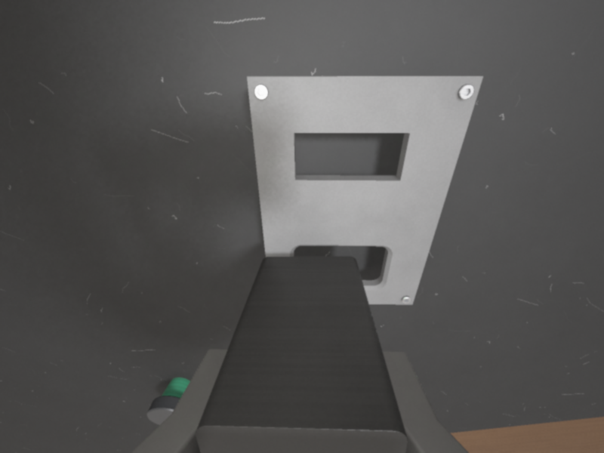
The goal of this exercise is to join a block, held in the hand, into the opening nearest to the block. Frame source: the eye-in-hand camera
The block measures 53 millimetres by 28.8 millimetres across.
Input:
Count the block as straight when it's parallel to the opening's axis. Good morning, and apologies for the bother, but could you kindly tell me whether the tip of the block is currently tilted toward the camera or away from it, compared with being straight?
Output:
Away

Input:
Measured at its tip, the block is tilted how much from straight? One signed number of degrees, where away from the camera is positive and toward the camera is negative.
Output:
+9°

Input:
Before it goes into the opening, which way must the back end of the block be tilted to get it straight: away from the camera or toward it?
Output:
The back end must be tilted 9° away from the camera.

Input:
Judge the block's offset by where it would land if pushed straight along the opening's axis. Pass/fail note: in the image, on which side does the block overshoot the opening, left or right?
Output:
Left

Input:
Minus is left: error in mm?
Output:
-18.2 mm

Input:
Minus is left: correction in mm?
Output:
18.2 mm

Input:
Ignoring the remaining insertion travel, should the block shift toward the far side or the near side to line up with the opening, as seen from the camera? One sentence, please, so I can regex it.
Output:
It should shift toward the far side.

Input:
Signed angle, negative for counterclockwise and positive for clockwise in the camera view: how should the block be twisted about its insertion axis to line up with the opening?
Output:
2°

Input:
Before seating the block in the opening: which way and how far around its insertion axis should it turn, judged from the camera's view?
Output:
clockwise 2°
